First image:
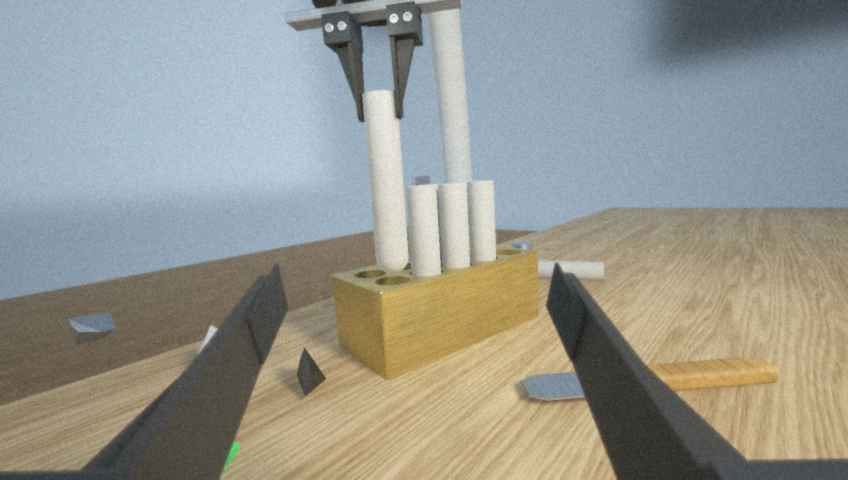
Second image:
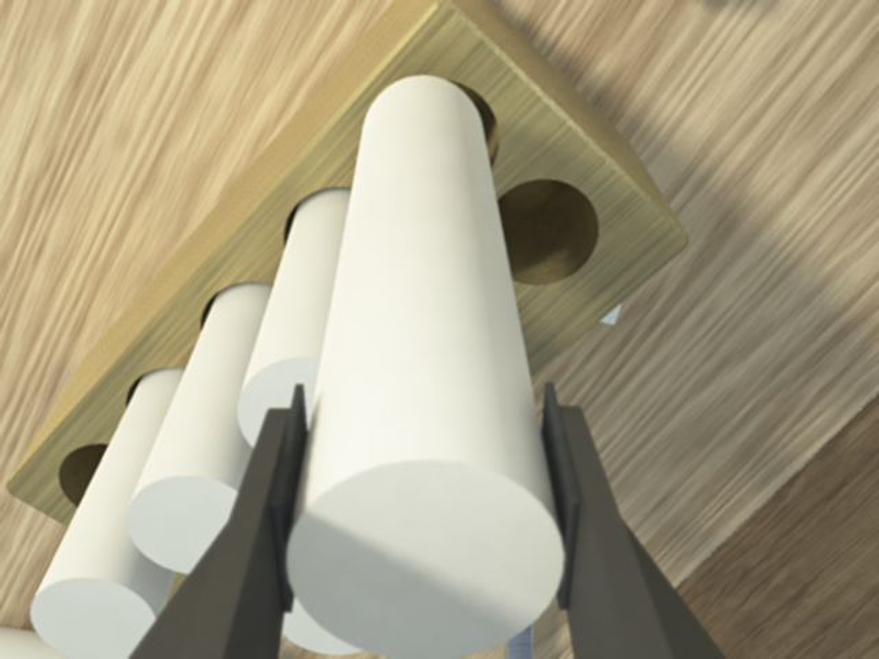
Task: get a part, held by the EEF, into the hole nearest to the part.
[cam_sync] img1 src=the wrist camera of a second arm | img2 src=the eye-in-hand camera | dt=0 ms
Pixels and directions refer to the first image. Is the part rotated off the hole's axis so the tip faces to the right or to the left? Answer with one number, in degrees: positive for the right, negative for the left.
0
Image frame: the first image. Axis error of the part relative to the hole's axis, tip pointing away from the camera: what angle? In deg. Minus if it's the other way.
0
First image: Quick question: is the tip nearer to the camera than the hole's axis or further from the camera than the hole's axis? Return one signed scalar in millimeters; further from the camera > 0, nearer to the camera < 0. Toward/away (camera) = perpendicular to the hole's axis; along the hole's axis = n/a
-7
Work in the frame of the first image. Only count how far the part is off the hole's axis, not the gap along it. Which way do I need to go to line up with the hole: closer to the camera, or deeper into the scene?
Deeper into the scene.
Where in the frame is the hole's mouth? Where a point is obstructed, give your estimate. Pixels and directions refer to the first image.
(392, 280)
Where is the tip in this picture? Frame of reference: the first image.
(393, 272)
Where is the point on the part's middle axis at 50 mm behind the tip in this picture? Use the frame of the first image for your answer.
(387, 199)
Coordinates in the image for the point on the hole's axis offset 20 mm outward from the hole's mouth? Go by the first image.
(390, 252)
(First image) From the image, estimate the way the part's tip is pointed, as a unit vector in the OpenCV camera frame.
[0.06, 0.99, 0.15]
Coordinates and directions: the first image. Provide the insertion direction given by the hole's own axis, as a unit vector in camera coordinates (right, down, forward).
[0.06, 0.99, 0.15]
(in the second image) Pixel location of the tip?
(423, 120)
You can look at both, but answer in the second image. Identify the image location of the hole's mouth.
(438, 141)
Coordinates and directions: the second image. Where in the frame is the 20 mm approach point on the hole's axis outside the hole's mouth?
(439, 176)
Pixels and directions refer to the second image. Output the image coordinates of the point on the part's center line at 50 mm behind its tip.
(423, 226)
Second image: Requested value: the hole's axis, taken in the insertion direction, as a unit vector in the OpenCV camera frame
[-0.02, -0.51, 0.86]
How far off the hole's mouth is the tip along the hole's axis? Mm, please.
7 mm
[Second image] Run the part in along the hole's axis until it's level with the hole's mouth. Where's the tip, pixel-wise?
(423, 109)
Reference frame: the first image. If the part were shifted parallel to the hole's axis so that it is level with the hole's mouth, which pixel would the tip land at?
(394, 283)
